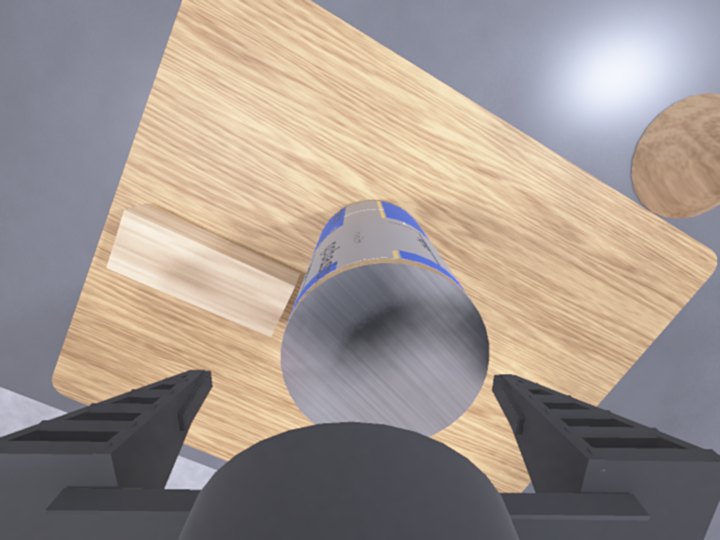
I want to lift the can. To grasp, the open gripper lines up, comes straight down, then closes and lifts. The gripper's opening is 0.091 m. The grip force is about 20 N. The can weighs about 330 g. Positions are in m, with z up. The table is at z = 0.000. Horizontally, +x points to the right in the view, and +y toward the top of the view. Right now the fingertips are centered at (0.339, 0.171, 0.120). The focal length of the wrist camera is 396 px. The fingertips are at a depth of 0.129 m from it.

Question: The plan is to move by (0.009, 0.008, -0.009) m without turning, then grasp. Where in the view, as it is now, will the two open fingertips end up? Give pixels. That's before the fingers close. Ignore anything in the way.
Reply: (245, 343) and (511, 347)

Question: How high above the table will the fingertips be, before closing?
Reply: 0.111 m

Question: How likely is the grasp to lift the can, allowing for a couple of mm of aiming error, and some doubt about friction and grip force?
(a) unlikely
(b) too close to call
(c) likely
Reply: c

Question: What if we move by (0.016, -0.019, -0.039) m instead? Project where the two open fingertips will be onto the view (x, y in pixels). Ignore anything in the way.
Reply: (287, 363) and (496, 366)

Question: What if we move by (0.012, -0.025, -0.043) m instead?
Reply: (280, 370) and (483, 373)

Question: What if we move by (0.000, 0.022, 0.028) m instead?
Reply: (161, 364) and (538, 369)

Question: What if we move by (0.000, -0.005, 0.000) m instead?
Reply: (214, 391) and (490, 394)
